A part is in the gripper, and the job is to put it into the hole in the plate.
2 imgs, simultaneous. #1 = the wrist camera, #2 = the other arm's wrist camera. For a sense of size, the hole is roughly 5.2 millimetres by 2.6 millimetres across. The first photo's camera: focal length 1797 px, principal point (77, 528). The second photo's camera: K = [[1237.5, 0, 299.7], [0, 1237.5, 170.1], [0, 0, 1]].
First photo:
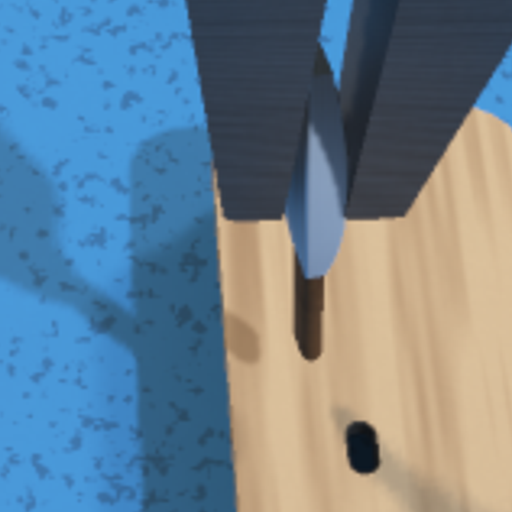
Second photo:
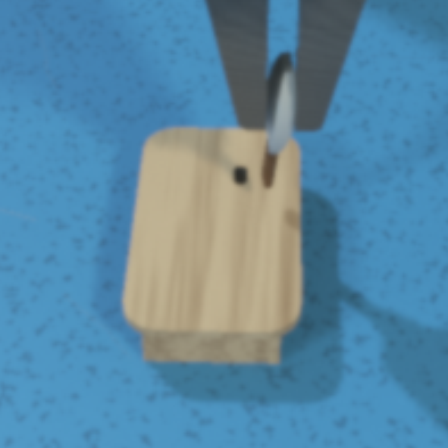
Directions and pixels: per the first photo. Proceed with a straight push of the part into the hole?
Not yet. Tilt the part's back end 8° right and 7° towards the camera, pivoting on its lower end. Twist it 10° clockwise, as seen from its back end. Move the part 7.2 mm right and 5.6 mm towards the camera. Then slide it straight in.
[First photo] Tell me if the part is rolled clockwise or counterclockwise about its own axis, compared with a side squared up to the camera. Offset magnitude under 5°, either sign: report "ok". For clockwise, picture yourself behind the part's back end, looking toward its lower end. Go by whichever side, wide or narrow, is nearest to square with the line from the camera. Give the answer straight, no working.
counterclockwise
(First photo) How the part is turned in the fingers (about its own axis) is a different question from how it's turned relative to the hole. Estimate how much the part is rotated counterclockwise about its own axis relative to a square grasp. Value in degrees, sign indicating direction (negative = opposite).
+10
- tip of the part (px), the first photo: (307, 343)
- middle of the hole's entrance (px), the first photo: (362, 447)
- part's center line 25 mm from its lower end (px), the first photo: (311, 130)
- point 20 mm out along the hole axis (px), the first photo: (399, 325)
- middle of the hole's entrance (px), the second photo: (240, 175)
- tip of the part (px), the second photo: (266, 179)
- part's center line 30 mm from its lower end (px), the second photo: (285, 71)
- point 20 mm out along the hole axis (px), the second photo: (240, 96)
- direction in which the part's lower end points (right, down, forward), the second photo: [-0.13, 0.62, 0.78]
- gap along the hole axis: 6.0 mm
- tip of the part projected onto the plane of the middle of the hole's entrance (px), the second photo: (266, 202)
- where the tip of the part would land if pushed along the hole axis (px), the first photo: (299, 378)
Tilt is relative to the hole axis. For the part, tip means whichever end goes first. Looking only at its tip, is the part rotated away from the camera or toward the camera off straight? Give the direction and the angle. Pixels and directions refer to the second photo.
Away from the camera, 9°
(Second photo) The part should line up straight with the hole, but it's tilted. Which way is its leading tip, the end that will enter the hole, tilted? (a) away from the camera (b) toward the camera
a
